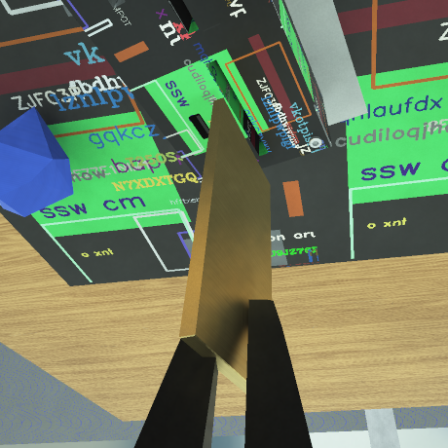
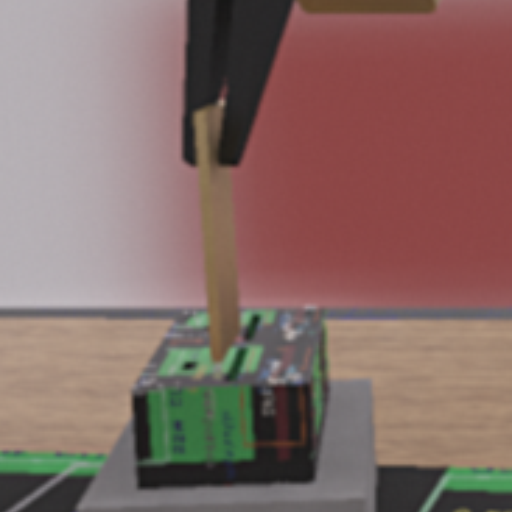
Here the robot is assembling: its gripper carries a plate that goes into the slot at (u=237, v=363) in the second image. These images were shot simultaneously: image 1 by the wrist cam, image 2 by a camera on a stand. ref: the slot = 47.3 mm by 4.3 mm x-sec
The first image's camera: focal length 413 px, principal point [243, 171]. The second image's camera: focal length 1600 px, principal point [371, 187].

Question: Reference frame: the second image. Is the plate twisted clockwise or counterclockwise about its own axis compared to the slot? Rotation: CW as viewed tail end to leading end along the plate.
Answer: Clockwise
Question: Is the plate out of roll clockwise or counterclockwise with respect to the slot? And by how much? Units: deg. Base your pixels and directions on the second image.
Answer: Clockwise, 2°
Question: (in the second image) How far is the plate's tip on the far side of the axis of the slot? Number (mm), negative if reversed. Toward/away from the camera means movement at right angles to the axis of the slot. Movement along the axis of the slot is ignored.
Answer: -9.2
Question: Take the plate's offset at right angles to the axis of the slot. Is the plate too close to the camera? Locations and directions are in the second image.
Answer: Yes.
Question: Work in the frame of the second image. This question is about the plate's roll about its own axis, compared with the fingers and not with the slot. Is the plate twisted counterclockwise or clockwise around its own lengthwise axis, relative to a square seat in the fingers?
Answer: Counterclockwise
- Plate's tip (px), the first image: [244, 146]
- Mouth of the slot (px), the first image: [239, 112]
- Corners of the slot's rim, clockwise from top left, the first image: [205, 64], [216, 59], [268, 153], [259, 156]
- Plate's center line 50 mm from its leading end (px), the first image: [239, 256]
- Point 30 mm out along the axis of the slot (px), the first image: [237, 166]
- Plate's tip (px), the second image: [226, 347]
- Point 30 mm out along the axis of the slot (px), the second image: [232, 280]
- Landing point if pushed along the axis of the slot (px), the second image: [228, 370]
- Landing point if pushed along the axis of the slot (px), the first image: [244, 132]
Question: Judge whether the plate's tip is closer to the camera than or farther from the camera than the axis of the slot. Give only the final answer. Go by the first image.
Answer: Farther
